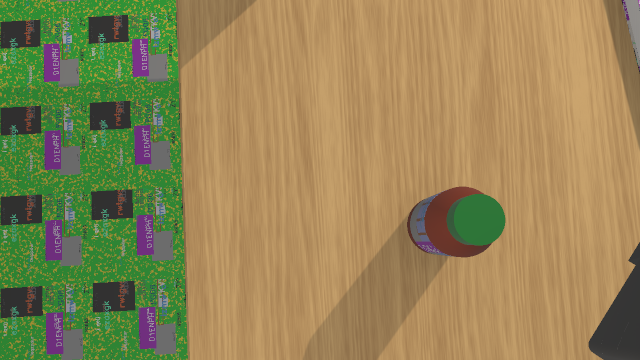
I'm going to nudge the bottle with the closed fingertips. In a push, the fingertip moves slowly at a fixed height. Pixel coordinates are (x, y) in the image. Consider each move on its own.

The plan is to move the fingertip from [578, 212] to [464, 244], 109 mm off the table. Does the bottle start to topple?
Yes

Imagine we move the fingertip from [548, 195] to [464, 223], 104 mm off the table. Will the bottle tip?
Yes.
